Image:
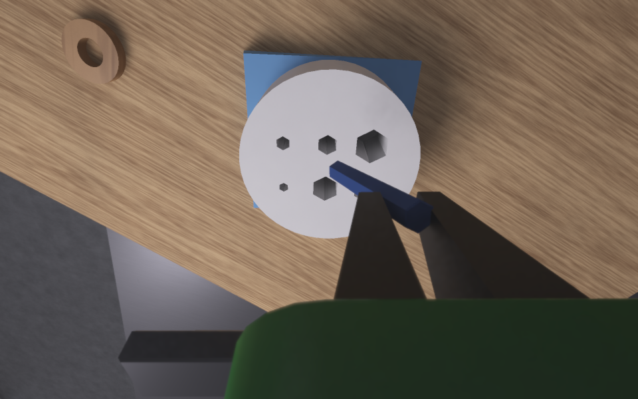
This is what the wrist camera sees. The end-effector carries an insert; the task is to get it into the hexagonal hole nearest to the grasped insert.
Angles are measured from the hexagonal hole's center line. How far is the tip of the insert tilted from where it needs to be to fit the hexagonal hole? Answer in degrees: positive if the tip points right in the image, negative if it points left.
-16°
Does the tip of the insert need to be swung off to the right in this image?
Yes.
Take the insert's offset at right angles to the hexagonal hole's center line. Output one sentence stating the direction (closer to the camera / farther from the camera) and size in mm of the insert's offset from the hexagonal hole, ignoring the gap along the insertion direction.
The insert is 3 mm farther from the camera.
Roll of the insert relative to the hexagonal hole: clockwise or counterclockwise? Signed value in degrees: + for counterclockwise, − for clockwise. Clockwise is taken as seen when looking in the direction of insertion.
3
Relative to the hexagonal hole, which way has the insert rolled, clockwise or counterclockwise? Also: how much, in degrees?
3° counterclockwise
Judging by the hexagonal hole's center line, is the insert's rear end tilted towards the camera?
yes
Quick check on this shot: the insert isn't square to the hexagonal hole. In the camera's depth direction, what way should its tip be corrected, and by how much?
Toward the camera, 13°
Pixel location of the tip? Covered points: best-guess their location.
(337,170)
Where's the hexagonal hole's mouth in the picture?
(327,145)
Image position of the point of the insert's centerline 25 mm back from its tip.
(357,181)
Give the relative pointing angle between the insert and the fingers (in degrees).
24
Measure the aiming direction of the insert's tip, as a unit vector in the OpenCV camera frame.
[-0.25, -0.26, 0.93]
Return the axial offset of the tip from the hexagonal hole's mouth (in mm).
26
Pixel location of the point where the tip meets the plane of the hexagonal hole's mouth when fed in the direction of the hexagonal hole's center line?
(335,149)
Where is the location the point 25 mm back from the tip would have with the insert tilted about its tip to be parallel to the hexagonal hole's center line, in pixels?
(340,196)
